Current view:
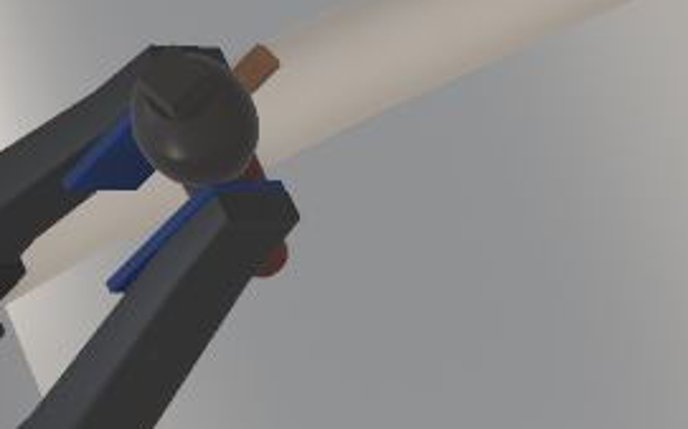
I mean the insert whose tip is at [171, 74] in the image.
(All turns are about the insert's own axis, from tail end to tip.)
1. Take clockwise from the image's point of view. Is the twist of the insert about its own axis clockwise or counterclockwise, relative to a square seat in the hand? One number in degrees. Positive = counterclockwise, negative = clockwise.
22
